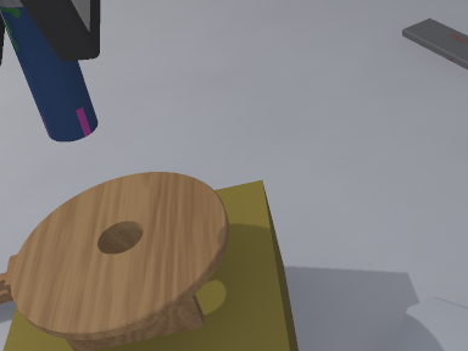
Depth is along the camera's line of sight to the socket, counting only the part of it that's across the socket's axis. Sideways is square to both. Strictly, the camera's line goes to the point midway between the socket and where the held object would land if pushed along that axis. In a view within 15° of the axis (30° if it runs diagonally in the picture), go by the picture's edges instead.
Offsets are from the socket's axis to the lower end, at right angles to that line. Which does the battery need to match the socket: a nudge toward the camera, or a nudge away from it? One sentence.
It needs a nudge toward the camera.
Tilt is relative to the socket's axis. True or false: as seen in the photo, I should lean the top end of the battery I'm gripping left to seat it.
True
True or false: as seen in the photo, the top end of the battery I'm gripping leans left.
False
